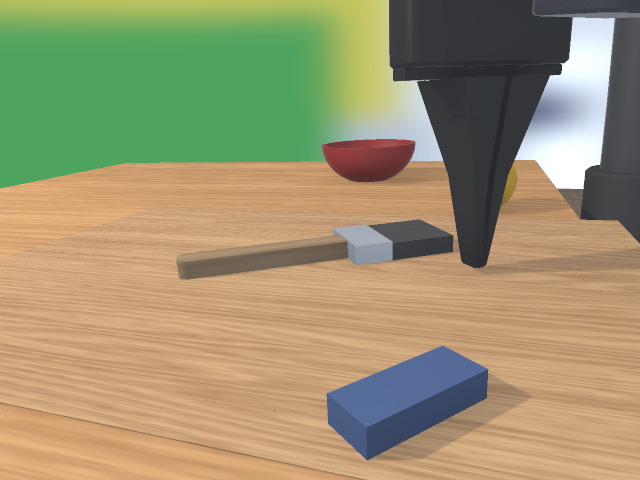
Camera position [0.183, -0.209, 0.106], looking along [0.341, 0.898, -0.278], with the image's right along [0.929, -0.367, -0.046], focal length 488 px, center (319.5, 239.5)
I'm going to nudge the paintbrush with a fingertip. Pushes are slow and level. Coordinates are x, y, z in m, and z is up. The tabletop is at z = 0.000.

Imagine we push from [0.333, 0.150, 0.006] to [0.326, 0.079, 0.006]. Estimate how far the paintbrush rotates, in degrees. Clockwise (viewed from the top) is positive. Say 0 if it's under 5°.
21
